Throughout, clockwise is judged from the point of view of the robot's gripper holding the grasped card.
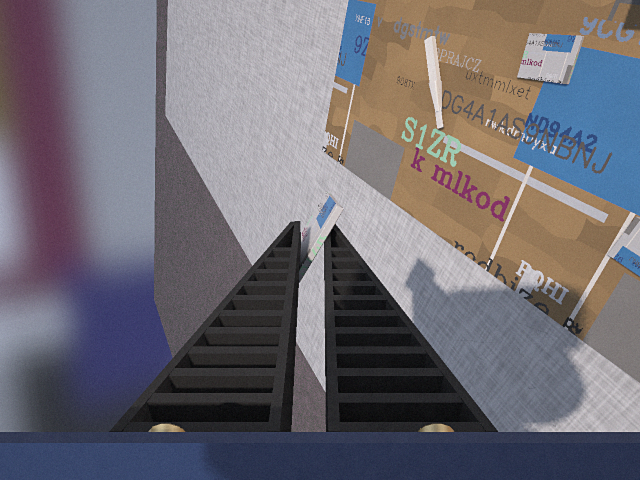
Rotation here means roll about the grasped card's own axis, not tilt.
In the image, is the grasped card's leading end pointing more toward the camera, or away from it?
away
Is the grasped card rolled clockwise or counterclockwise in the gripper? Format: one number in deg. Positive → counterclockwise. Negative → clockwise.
-31
